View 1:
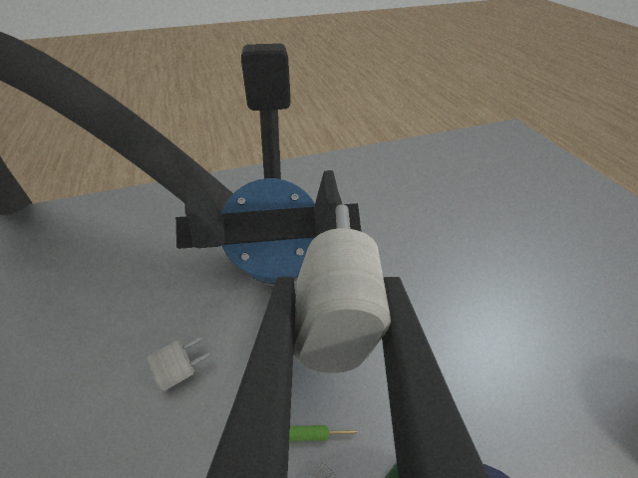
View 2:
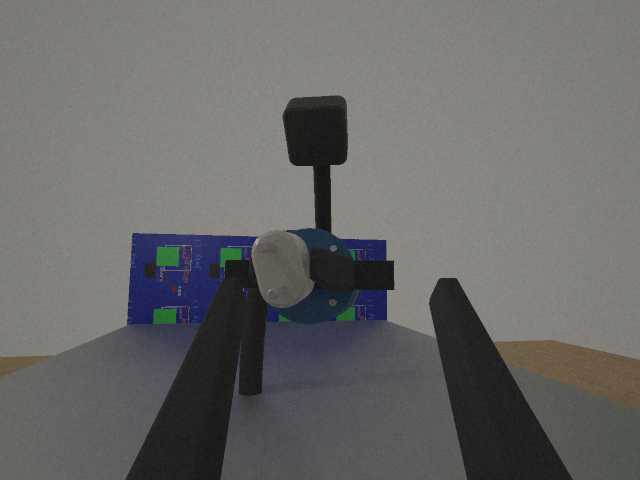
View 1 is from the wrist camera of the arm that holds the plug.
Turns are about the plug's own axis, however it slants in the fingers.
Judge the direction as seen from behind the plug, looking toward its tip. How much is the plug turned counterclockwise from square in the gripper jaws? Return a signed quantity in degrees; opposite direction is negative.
-15
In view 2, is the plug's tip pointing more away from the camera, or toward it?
Toward
